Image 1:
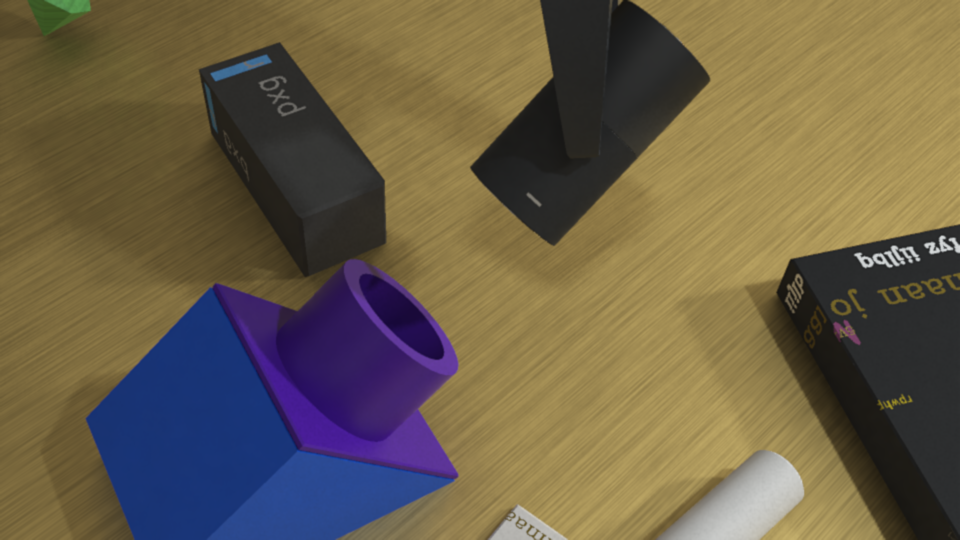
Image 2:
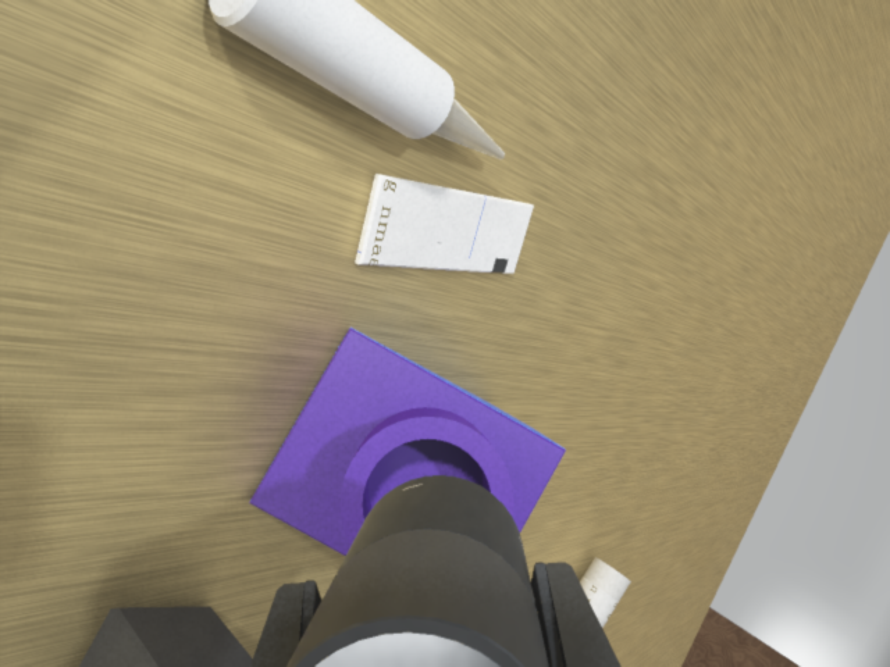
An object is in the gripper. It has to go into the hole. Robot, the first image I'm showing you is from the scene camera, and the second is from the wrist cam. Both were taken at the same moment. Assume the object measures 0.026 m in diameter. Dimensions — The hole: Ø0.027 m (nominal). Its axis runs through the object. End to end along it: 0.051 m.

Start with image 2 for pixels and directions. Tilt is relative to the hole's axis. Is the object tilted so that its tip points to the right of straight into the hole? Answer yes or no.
yes
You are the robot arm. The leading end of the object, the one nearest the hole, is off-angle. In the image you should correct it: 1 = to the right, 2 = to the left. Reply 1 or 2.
2
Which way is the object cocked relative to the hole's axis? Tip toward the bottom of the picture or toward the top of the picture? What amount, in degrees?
Up, 3 degrees
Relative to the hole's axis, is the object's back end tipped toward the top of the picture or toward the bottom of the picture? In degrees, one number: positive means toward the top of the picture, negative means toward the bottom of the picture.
-3
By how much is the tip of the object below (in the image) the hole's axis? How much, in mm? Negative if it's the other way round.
0
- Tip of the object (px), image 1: (511, 207)
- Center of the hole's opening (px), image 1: (402, 316)
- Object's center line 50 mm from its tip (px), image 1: (667, 39)
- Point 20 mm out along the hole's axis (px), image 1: (462, 257)
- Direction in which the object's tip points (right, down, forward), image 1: [-0.68, 0.72, 0.13]
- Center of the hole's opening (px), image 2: (427, 503)
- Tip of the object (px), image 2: (439, 557)
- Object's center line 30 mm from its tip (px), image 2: (426, 652)
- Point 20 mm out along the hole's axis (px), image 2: (429, 528)
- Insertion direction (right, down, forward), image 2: [-0.05, 0.02, 1.00]
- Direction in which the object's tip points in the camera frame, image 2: [0.04, -0.03, 1.00]
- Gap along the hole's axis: 36 mm
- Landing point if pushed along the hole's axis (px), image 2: (432, 504)
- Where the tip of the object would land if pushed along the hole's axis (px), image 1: (400, 316)
